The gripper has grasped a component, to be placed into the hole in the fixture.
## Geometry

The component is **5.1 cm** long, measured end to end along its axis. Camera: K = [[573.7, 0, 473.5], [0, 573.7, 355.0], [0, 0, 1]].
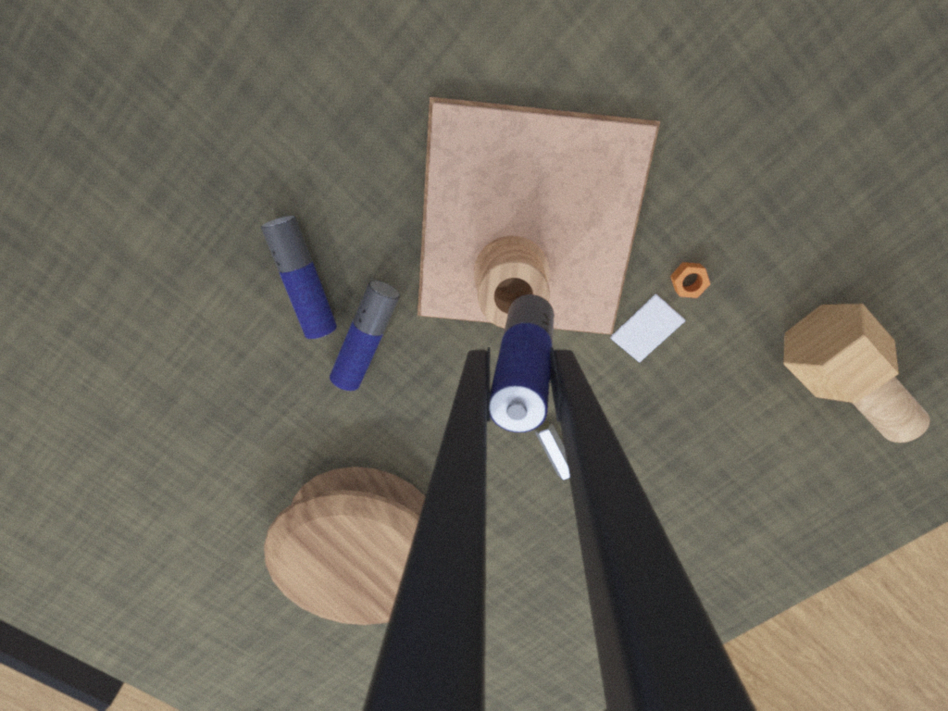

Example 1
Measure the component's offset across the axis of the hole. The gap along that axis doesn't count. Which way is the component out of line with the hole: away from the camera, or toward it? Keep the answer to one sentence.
It is out of line toward the camera.
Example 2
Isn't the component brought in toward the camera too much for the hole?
Yes
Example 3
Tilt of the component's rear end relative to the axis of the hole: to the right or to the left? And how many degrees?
Left, 8°
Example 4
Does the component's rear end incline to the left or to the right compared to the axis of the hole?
Left
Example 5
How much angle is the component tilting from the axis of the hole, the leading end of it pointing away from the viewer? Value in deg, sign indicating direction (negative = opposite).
-3
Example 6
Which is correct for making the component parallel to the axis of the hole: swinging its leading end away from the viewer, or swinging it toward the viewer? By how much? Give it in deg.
Away, 3°
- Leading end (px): [531, 315]
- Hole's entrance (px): [513, 296]
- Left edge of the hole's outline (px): [494, 299]
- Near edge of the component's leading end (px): [528, 294]
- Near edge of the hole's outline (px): [511, 277]
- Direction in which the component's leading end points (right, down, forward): [0.15, -0.51, 0.85]
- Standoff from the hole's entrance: 3.6 cm
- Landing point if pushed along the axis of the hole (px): [524, 276]
